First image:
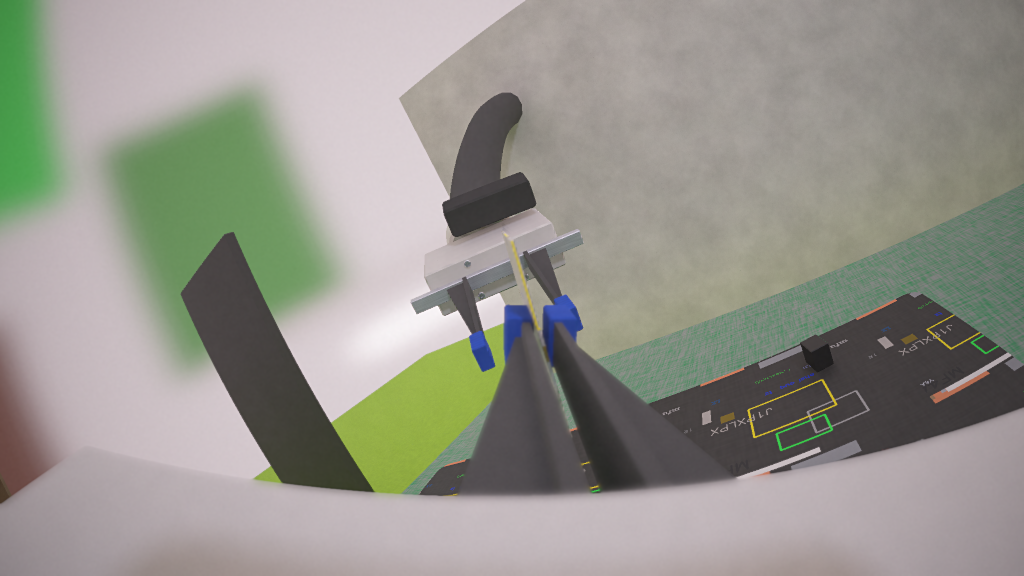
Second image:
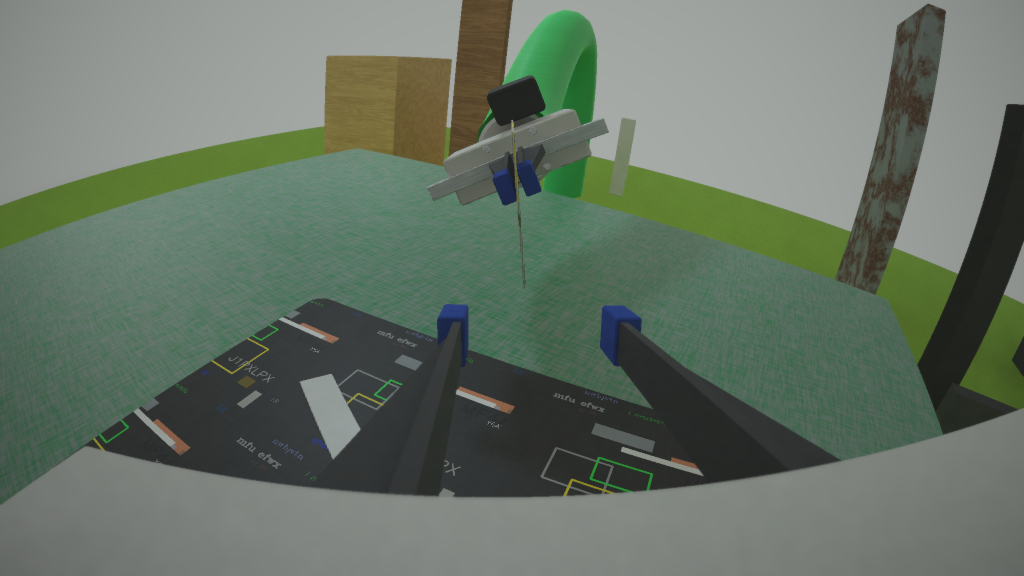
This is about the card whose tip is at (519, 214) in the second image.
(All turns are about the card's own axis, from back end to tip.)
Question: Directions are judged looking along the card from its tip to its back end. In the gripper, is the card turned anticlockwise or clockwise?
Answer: Clockwise
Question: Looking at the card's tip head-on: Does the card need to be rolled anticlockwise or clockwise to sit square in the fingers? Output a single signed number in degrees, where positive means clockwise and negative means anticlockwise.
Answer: -17.5
